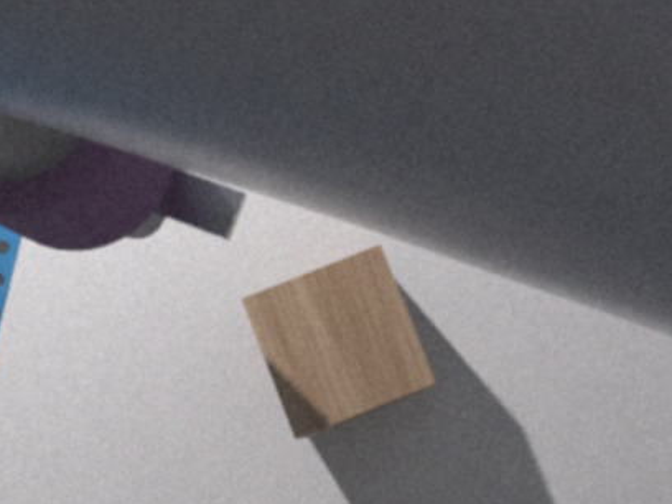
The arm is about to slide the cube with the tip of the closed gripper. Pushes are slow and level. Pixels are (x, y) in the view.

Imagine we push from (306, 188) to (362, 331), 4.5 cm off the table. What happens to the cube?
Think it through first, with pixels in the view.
In the view, it goes mostly down.
The center of mass is at (342, 345).
The push's line passes right of the center of mass.
Pushing down, right of the center of mass, turns it clockwise.
Answer: It slides, and turns clockwise by about 35° (seen from above).
